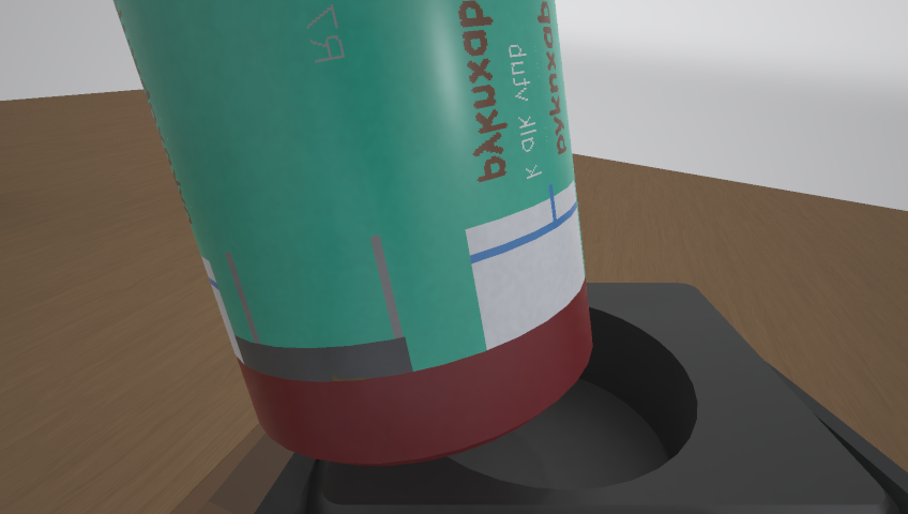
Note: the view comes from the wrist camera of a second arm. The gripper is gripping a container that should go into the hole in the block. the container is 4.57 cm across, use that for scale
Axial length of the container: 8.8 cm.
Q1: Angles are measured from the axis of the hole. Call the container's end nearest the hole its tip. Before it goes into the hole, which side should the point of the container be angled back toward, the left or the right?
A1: It should be angled back toward the left.

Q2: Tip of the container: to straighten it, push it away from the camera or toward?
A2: Away

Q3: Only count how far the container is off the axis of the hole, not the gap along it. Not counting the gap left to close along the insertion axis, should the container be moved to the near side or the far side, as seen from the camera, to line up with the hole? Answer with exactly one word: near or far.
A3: far
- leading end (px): (427, 361)
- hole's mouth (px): (538, 368)
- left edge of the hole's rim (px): (395, 360)
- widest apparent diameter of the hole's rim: 306 px
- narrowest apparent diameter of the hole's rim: 188 px
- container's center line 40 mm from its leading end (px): (361, 64)
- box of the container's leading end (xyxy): [277, 301, 576, 464]
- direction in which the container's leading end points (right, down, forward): [0.18, 0.94, 0.29]
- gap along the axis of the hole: 12.0 mm
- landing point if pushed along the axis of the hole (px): (429, 427)
